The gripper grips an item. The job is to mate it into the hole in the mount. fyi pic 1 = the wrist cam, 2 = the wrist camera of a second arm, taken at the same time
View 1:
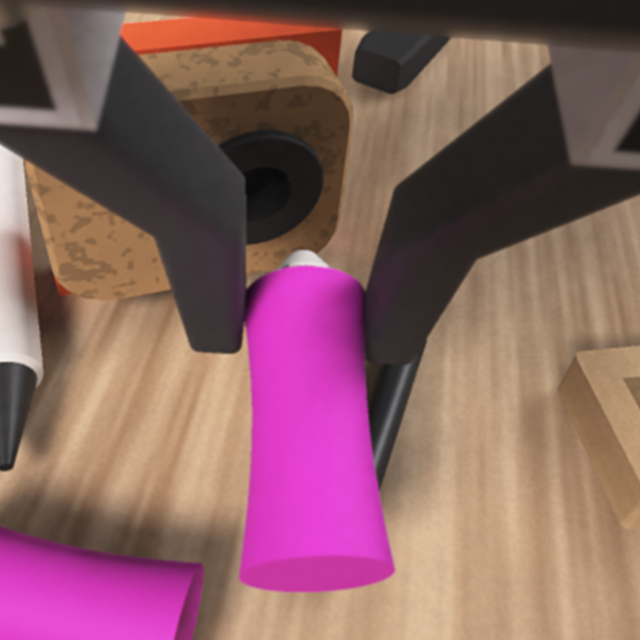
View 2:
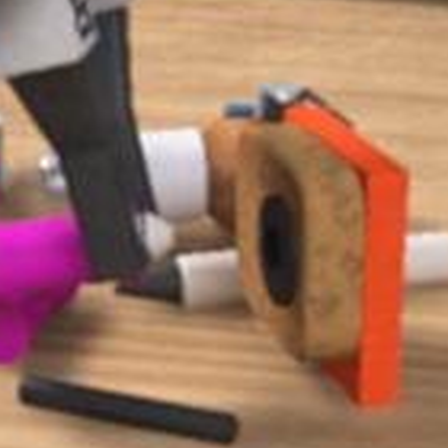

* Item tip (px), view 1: (302, 259)
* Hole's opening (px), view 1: (258, 195)
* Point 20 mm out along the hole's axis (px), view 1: (294, 279)
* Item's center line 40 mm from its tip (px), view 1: (316, 551)
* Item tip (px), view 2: (172, 235)
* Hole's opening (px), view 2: (272, 251)
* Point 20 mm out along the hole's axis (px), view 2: (179, 260)
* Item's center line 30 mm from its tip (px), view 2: (28, 257)
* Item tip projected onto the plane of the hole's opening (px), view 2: (273, 225)
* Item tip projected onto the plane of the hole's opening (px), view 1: (261, 167)
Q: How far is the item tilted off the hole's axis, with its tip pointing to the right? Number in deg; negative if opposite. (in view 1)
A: +17.4
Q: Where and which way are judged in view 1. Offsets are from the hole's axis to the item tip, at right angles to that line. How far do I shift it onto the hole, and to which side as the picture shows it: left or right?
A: 2.2 mm to the left
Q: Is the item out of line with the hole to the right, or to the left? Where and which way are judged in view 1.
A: right
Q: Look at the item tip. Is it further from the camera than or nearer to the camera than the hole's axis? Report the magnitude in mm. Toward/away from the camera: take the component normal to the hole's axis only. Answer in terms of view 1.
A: Nearer, 5.3 mm
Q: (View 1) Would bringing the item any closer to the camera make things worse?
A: Yes
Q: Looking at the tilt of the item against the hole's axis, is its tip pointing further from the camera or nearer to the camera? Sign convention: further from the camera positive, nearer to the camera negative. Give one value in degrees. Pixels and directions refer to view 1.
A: -3.2
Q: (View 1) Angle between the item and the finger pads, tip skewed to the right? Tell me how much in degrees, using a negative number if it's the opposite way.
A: -4.3
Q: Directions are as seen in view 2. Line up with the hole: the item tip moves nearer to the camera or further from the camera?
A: Further
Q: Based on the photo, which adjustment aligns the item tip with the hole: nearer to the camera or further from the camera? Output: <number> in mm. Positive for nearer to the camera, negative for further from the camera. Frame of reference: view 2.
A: -2.3
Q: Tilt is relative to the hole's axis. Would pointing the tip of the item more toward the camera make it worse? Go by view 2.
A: Yes
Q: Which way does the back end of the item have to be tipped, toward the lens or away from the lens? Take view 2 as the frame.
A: Toward the lens
